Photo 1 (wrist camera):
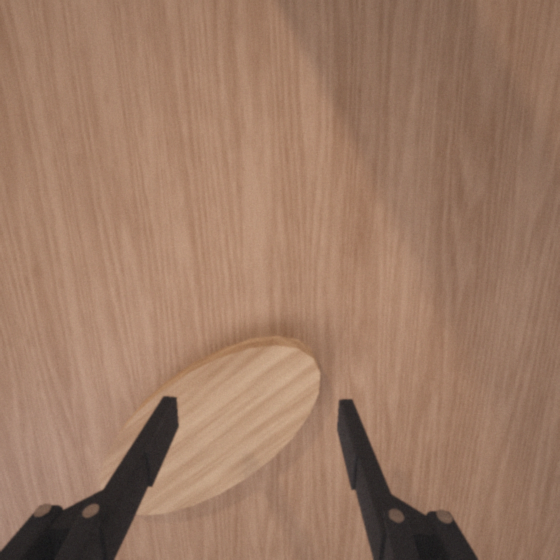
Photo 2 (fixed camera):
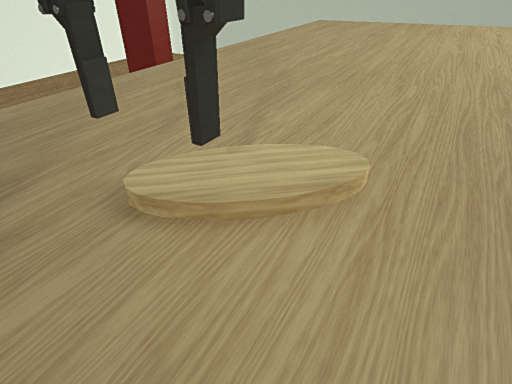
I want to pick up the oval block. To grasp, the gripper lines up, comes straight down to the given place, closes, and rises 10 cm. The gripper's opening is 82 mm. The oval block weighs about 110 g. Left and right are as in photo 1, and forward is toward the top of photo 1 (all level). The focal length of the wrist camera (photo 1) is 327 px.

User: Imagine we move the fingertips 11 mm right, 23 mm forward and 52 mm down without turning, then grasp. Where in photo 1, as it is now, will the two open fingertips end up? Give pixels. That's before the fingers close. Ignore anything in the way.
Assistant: [217, 329] and [342, 331]

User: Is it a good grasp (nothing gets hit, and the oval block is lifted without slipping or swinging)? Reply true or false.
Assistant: false

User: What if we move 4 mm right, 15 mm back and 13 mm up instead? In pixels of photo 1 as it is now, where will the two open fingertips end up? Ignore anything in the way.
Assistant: [181, 455] and [349, 457]

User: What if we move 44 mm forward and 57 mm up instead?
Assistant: [111, 405] and [374, 409]
